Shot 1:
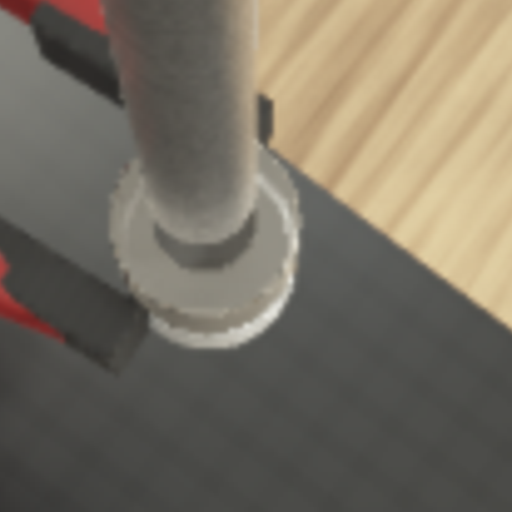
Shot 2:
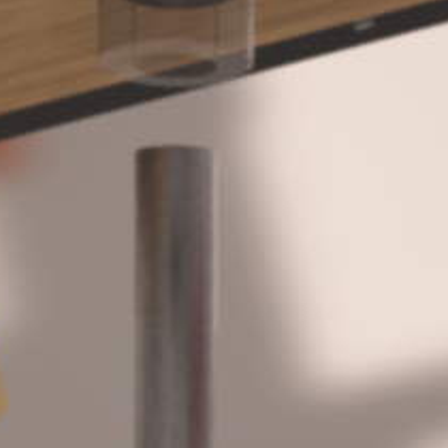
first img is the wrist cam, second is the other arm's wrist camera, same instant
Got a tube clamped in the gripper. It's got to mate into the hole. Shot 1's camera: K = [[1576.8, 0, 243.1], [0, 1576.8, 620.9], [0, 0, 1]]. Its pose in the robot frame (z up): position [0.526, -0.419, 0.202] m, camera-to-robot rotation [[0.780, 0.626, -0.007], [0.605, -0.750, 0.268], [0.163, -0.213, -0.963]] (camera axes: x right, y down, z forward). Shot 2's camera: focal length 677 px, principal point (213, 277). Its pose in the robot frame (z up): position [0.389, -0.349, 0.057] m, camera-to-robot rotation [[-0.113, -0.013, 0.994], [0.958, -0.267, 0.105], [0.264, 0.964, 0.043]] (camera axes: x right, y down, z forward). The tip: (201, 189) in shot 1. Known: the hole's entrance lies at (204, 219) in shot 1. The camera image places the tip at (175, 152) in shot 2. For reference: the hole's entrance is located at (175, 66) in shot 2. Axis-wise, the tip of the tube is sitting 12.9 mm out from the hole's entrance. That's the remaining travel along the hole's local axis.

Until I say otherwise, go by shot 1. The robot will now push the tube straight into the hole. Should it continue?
Yes. It's lined up and straight, so push it straight in.
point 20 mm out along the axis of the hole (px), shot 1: (199, 171)
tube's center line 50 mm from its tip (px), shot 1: (181, 16)
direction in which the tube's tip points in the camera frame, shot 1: [0.00, 0.00, 1.00]
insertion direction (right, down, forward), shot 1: [0.00, 0.00, 1.00]
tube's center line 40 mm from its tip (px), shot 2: (175, 418)
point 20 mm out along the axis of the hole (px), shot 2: (175, 200)
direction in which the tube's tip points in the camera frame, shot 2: [0.00, -1.00, -0.01]
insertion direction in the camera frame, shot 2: [0.00, -1.00, -0.01]
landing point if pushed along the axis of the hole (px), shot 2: (175, 66)
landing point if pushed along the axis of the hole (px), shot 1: (204, 219)
